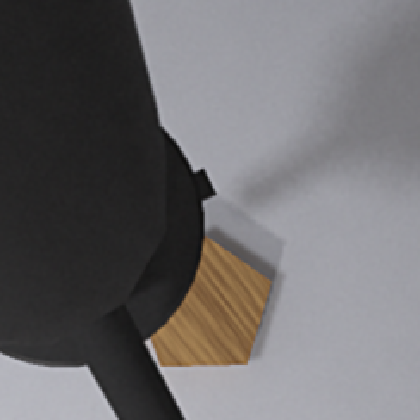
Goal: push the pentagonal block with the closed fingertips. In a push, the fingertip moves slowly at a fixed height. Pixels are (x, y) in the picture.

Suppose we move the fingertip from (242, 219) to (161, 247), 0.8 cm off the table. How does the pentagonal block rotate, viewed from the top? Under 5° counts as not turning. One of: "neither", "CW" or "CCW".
CCW
